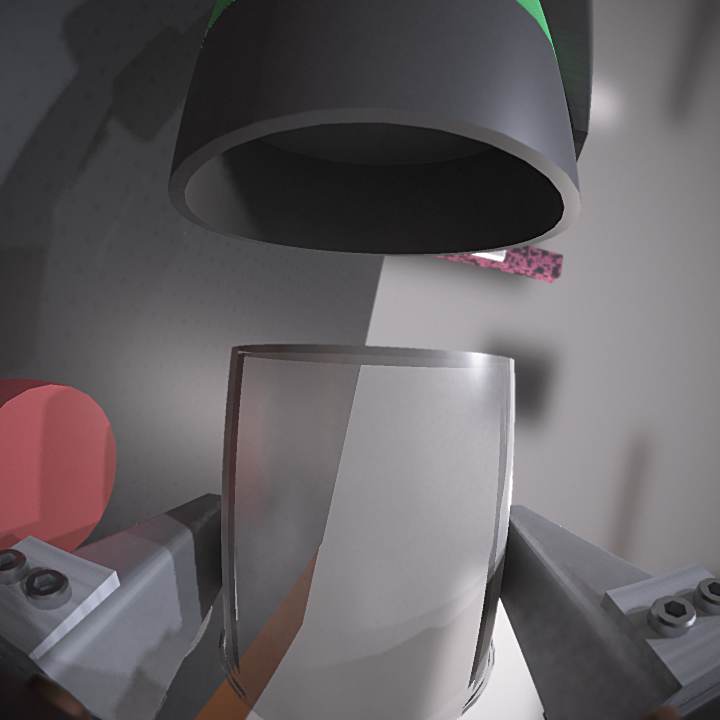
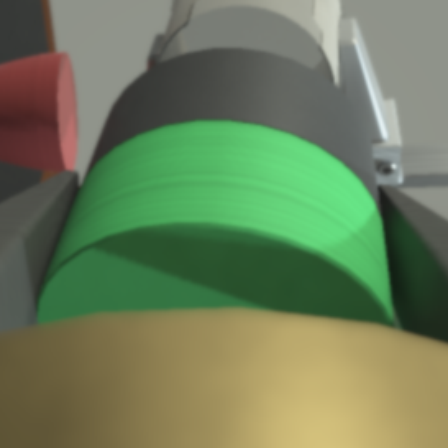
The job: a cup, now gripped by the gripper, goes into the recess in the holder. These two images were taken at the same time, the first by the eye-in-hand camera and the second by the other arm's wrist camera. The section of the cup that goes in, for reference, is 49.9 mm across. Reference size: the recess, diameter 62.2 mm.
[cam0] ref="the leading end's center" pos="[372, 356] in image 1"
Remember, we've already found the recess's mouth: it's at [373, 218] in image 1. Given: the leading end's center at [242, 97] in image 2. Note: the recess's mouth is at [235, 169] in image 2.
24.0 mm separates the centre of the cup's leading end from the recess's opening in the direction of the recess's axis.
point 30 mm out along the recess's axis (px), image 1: [367, 394]
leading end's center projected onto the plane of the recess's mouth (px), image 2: [235, 152]
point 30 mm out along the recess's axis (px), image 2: [243, 100]
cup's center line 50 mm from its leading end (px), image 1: [360, 599]
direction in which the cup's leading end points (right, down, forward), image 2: [-0.10, 0.58, -0.81]
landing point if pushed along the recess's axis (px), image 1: [377, 226]

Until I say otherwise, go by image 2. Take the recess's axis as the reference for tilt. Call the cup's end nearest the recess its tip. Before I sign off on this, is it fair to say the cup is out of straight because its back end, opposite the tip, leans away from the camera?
Yes

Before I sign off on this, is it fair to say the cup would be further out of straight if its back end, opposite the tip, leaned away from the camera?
Yes
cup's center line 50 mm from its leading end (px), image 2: [255, 28]

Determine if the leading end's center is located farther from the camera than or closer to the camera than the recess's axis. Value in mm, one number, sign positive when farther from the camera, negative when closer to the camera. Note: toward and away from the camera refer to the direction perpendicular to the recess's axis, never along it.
-5.1

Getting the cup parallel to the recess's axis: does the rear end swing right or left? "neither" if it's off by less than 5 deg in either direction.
neither
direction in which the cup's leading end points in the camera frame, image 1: [0.05, -1.00, 0.04]

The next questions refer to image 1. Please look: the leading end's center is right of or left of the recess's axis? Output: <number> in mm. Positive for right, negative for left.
0.7

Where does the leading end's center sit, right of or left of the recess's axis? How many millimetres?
right, 0.7 mm
